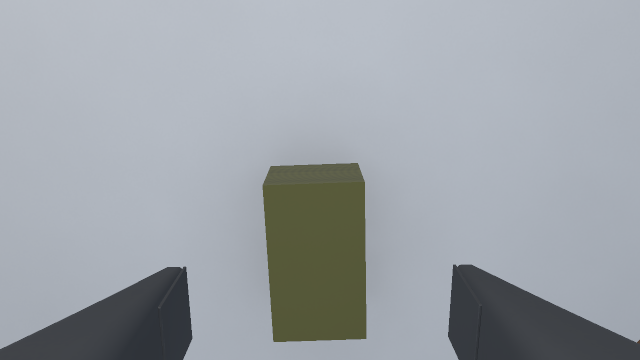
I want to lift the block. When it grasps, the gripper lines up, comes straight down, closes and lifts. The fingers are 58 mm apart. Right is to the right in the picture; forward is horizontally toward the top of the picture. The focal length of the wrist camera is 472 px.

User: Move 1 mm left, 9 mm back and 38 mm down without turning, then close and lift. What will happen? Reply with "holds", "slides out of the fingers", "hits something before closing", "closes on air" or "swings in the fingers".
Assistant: closes on air

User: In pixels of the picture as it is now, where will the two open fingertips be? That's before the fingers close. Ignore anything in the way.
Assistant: (222, 265) and (412, 264)

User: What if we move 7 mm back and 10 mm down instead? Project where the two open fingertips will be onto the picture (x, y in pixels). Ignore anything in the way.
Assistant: (202, 306) and (437, 304)

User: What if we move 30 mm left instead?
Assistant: (53, 303) and (315, 301)
